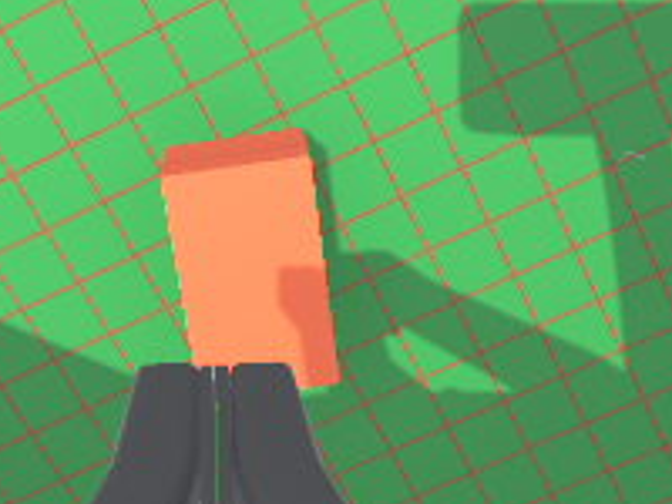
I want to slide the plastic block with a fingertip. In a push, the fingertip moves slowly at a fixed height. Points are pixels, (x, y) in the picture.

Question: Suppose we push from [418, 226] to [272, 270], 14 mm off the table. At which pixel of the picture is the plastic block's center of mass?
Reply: [251, 264]

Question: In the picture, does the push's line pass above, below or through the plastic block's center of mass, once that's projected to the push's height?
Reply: Through it

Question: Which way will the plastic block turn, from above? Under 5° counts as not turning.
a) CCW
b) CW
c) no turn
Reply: c
